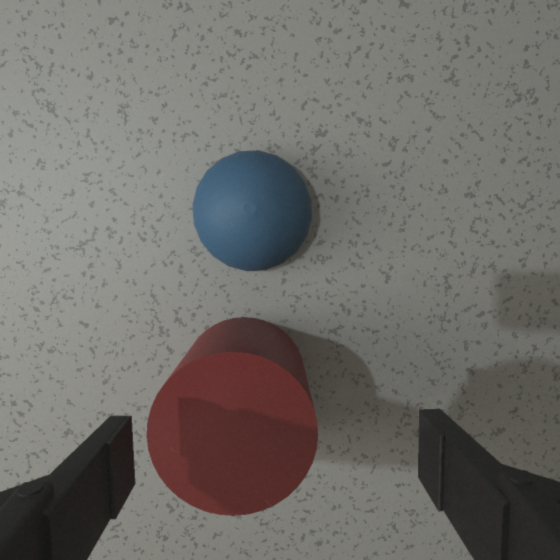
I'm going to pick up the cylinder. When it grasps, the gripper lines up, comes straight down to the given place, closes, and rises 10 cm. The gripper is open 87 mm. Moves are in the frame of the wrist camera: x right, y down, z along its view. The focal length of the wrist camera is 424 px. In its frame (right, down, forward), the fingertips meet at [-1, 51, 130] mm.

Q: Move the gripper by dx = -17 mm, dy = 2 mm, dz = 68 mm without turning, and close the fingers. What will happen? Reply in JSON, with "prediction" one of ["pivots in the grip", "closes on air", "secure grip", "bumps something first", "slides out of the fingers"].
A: {"prediction": "secure grip"}
